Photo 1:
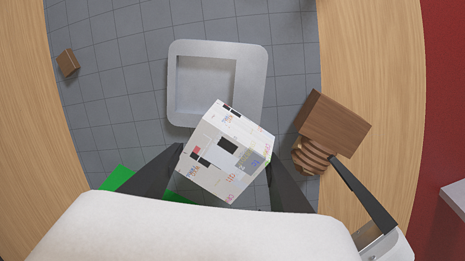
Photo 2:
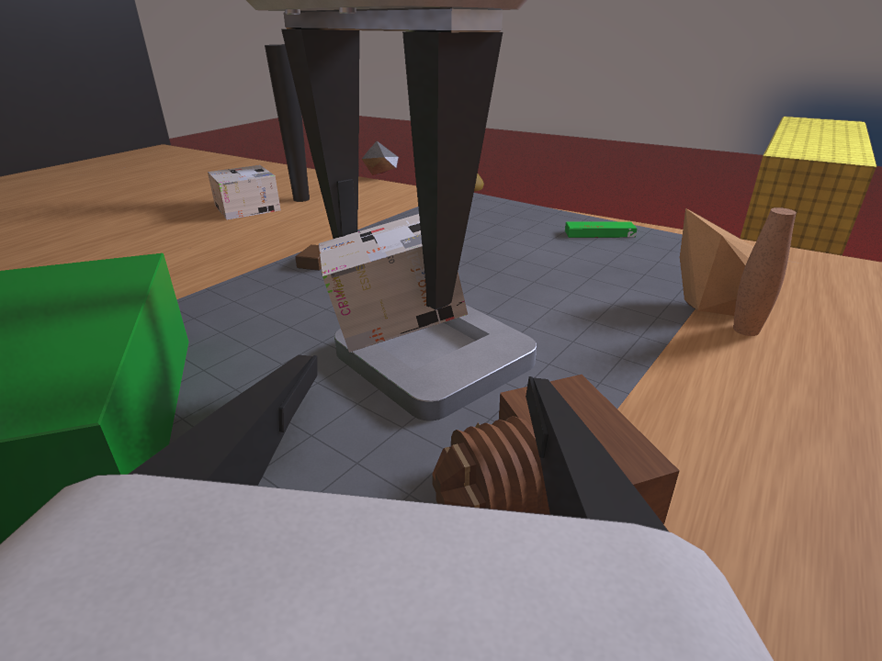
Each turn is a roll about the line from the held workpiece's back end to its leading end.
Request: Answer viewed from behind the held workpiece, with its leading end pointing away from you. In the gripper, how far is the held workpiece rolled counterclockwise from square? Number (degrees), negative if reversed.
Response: -26
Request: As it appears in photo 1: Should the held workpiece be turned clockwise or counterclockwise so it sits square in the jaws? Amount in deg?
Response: 26 deg counterclockwise
